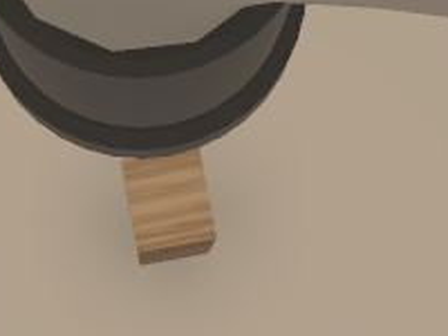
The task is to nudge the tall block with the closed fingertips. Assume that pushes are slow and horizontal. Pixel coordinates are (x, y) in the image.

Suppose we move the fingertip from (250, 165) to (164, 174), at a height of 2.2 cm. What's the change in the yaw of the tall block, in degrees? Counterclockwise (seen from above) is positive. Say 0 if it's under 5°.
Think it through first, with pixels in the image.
In the image, it goes mostly left.
The center of mass is at (167, 210). Projected to the push's height, it's at (167, 215).
The push's line passes above the center of mass.
Pushing left, above the center of mass, turns it counterclockwise.
Answer: 38
